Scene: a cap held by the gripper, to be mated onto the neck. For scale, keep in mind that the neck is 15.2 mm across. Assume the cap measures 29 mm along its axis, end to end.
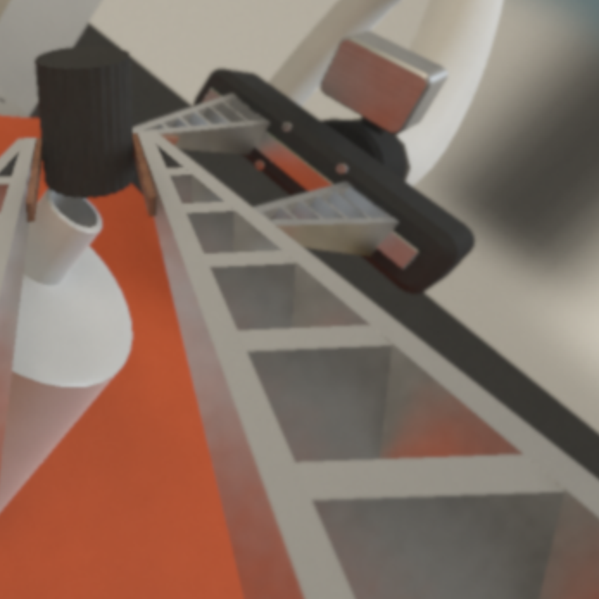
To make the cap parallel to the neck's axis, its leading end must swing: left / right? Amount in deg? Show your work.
Leading end at (89,177)
20 mm back along its center line: (84,95)
If it were straight, that would be at (136,109)
The difference has a component of 50.6 px left
At about 4.5 px/mm, that's 50.6 / 4.5 = 11.2 mm
Its top leans asin(11.2 / 20) = 34° that way, so its leading end points right
Final answer: Left, 34°
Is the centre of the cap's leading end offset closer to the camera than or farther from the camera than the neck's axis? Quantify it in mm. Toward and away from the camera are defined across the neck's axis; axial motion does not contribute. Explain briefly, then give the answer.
Leading end at (89,177), neck at (74,207)
Gap along the axis ≈ 6.1 mm
Pushed straight on, it lands at (75,196)
Its miss has a component of 9.0 px farther from the camera
Scale that way ≈ 1.95 px/mm
Offset = 9.0 / 1.95 = 4.6 mm
Final answer: Farther, 4.6 mm
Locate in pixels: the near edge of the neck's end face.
(65,220)
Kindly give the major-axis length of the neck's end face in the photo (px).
67 px
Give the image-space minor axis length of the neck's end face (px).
31 px
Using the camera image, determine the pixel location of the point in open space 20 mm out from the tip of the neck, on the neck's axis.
(122,139)
